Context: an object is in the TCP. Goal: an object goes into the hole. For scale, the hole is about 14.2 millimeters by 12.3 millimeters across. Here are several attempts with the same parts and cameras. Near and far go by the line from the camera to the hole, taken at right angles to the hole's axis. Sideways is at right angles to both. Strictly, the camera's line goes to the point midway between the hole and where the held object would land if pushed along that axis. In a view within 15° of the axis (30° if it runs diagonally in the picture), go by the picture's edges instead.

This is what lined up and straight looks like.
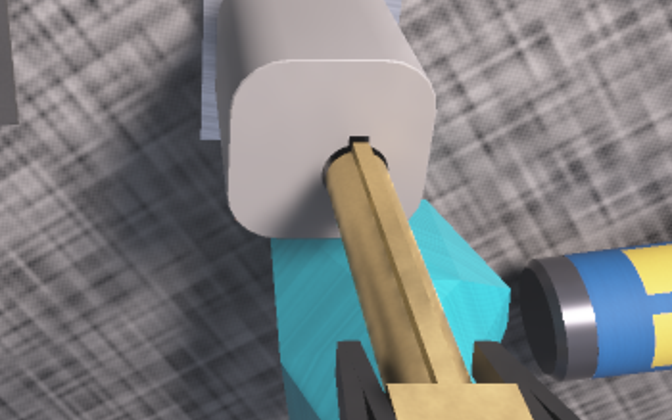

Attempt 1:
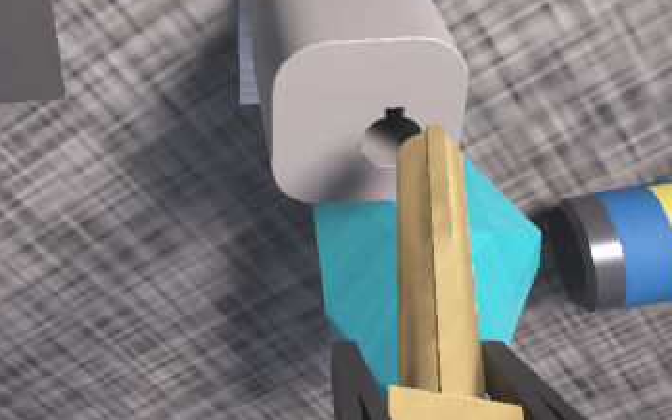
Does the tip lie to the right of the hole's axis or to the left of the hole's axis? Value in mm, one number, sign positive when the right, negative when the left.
5.5

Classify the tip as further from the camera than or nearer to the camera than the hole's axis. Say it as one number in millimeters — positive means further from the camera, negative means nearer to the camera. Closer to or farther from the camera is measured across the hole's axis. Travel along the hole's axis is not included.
-4.4

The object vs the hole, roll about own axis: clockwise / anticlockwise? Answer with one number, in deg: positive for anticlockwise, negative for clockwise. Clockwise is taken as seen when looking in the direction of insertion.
-3
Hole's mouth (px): [391, 141]
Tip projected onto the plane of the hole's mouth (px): [411, 115]

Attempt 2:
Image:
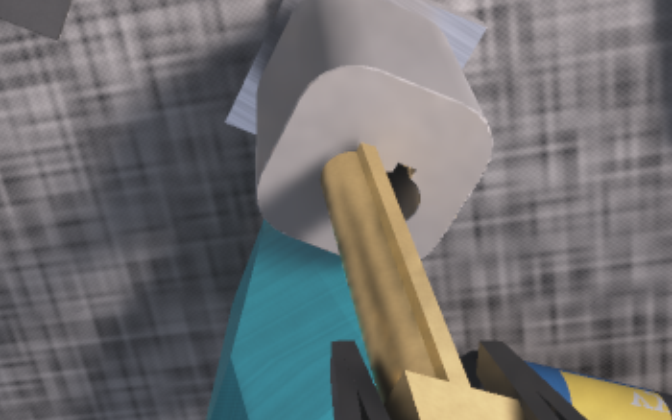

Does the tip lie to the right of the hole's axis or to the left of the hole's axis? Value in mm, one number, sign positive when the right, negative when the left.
-5.8

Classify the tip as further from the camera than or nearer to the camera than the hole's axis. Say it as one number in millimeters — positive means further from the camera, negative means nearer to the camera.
-7.0

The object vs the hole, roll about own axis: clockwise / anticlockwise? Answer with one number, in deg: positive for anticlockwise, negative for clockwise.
2

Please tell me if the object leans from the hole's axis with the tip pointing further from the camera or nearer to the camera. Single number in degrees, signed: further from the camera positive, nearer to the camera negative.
-3
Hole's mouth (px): [386, 199]
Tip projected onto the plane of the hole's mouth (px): [350, 174]

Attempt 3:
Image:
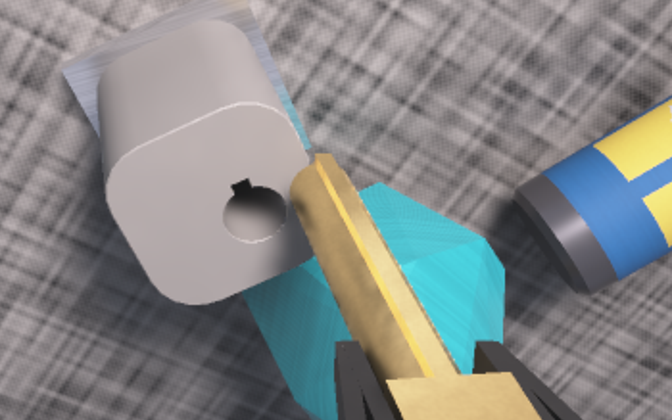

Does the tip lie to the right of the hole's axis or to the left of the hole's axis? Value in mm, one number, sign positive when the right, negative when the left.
13.2

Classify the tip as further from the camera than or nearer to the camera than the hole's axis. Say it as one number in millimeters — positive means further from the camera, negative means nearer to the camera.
-0.2

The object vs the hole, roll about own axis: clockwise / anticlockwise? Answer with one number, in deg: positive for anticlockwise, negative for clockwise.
-25

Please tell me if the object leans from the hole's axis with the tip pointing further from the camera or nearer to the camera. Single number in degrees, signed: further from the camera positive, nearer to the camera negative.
0
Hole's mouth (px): [255, 214]
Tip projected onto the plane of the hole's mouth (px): [318, 187]

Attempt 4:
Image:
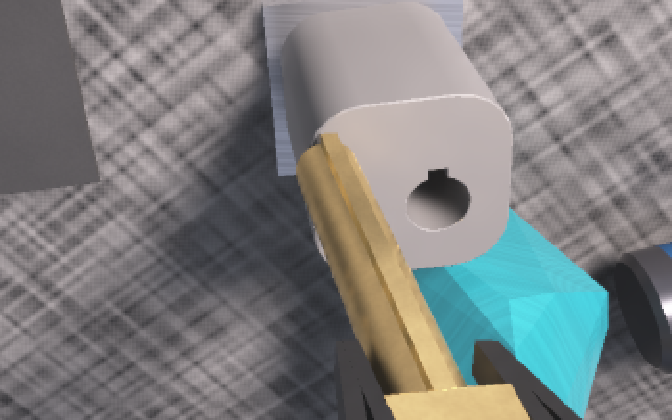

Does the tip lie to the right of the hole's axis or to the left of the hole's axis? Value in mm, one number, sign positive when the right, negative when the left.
-17.3

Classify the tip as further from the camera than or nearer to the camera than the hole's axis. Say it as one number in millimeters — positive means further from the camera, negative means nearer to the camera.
-17.5

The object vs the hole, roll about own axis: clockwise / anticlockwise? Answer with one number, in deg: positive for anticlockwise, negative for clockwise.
-6

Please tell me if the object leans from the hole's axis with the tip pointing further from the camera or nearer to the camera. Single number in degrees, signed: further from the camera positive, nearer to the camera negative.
-4
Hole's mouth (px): [438, 204]
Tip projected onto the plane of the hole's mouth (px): [324, 164]

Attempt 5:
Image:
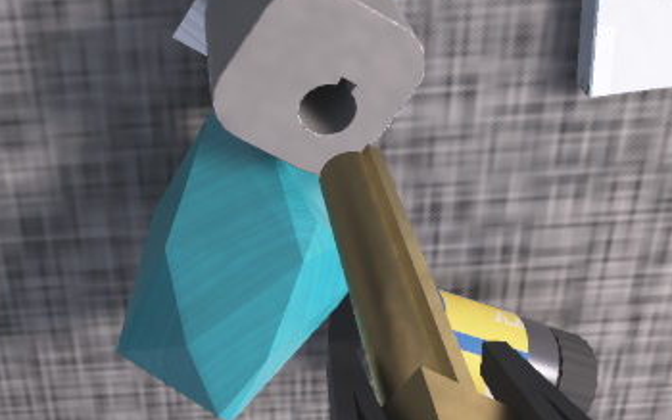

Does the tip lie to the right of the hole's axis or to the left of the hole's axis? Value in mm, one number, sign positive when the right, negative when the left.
0.1

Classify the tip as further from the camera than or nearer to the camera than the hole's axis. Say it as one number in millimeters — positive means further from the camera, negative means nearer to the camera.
-0.2

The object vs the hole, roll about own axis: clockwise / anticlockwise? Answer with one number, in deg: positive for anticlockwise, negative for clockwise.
0

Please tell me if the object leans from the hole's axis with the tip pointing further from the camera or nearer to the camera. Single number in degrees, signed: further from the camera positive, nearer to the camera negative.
0
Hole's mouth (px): [327, 110]
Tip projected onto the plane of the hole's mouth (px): [327, 109]

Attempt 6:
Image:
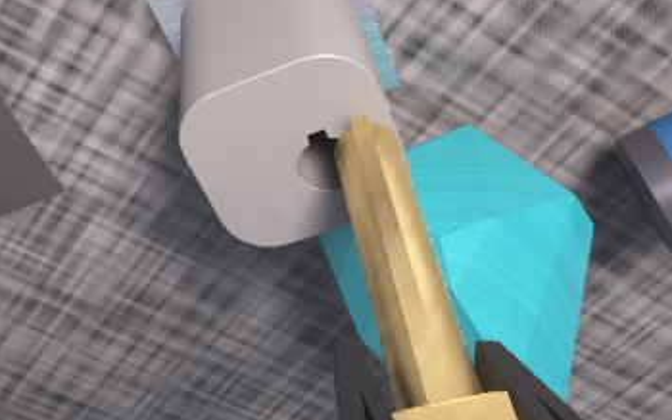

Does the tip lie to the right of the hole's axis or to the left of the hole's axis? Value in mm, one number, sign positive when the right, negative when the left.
7.3

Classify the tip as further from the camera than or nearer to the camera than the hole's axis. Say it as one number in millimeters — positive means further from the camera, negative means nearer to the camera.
-2.8

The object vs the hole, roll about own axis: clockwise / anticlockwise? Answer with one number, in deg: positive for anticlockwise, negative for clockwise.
-7

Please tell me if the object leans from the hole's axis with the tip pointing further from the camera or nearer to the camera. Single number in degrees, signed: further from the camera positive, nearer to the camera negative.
-4
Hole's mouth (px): [329, 165]
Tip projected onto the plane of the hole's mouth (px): [365, 144]

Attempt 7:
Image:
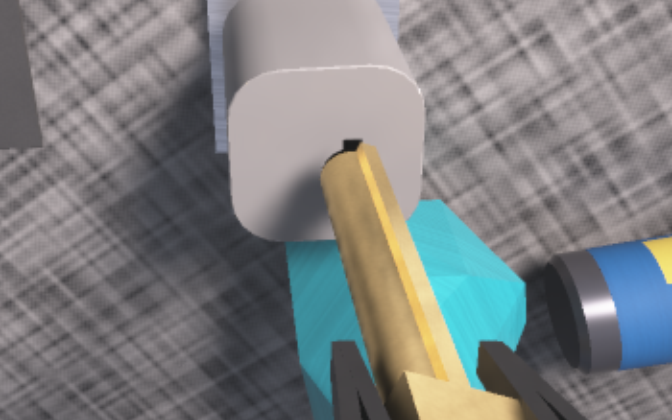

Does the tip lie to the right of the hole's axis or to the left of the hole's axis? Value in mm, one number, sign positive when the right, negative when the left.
-0.4

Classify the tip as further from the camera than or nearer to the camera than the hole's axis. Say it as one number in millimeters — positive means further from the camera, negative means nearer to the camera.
-4.6

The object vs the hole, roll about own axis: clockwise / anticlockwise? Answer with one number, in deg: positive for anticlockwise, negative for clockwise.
-23

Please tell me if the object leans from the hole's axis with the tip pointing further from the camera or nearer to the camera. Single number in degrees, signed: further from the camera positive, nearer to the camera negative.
-2
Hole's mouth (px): [352, 175]
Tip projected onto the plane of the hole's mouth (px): [345, 156]
